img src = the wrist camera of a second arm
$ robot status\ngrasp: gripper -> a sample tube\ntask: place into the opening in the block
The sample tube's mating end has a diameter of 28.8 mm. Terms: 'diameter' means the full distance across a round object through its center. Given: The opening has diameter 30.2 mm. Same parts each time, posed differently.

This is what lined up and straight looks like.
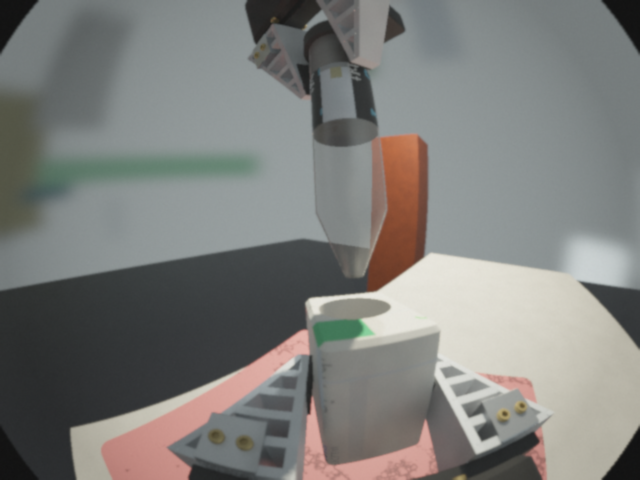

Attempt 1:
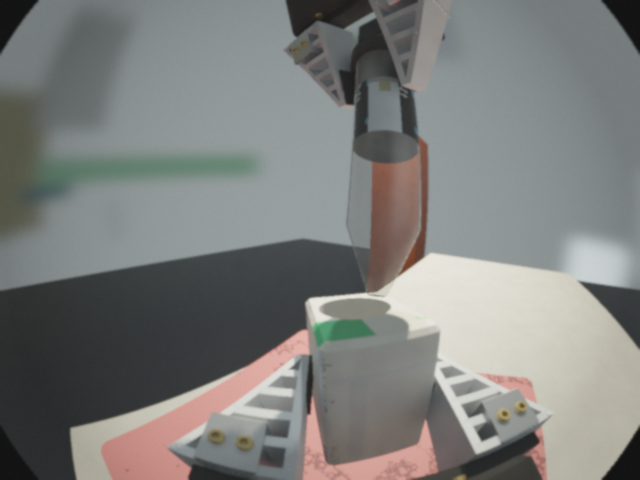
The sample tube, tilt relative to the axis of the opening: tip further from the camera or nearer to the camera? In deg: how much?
Nearer, 8°
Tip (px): [376, 295]
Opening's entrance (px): [354, 306]
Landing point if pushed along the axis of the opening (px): [376, 311]
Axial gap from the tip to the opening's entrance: 0.0062 m

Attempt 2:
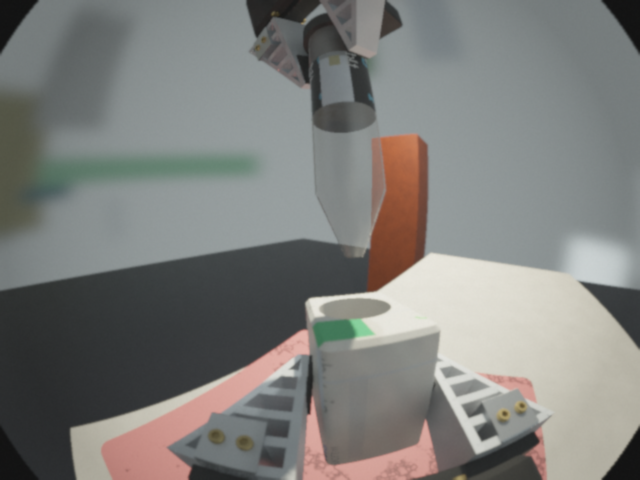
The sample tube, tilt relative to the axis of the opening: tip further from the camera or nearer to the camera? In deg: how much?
0°
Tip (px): [354, 256]
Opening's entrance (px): [354, 306]
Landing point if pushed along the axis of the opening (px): [355, 306]
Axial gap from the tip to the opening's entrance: 0.0209 m
